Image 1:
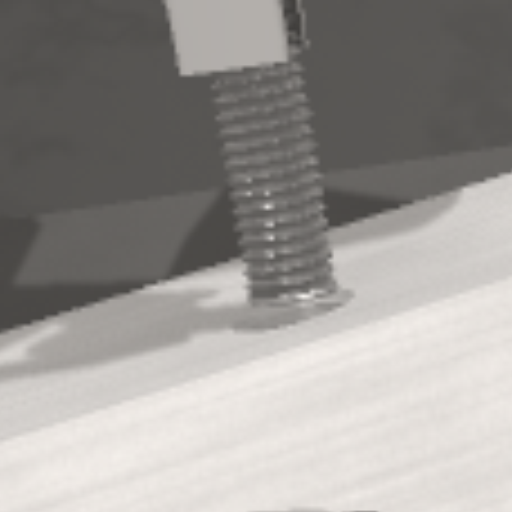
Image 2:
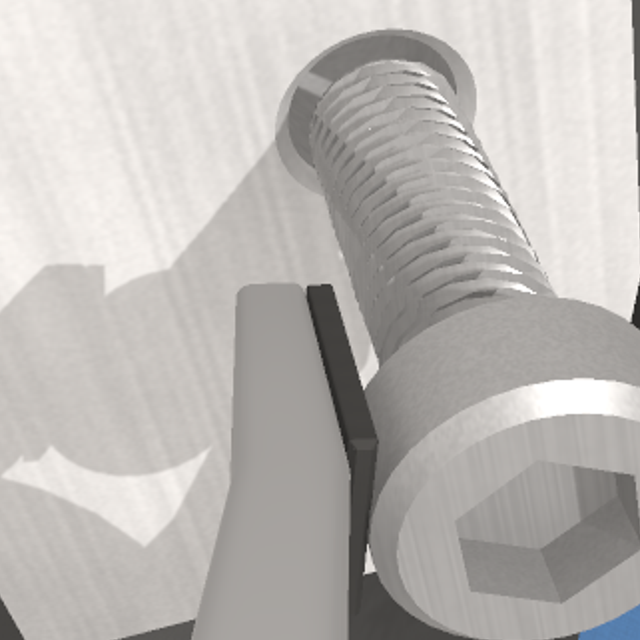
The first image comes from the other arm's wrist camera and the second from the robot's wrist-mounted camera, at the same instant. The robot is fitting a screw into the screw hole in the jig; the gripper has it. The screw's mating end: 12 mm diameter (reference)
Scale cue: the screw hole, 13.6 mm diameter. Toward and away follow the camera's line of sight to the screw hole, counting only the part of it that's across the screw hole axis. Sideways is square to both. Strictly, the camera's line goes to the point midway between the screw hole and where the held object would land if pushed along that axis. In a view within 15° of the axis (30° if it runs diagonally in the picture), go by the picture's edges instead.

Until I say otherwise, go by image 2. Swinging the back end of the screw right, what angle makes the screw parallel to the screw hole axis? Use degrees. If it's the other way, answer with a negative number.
0
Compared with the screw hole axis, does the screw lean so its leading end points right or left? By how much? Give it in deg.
0 deg
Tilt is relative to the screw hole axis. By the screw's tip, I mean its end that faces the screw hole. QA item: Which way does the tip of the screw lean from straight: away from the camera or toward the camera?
The tip leans 8° away from the camera.
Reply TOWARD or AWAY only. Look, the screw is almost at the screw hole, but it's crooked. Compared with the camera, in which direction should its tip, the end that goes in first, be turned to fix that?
TOWARD
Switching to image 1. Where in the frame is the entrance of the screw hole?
[292, 310]
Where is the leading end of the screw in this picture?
[293, 296]
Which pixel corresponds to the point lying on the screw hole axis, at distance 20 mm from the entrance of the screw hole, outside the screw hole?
[245, 157]
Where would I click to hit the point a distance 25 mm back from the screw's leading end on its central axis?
[259, 96]
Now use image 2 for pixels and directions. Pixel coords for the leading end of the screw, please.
[382, 125]
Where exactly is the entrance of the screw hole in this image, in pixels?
[376, 119]
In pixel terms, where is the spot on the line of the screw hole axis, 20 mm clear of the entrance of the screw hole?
[443, 285]
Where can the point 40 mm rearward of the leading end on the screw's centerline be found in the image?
[520, 463]
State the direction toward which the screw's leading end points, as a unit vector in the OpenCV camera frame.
[-0.08, -0.59, 0.80]
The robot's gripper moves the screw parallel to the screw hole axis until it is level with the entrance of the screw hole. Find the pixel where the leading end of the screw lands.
[377, 112]
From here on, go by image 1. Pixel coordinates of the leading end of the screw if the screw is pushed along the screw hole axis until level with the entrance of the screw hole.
[297, 309]
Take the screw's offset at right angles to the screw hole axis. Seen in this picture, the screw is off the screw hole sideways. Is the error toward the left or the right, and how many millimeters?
Toward the right, 0.6 mm
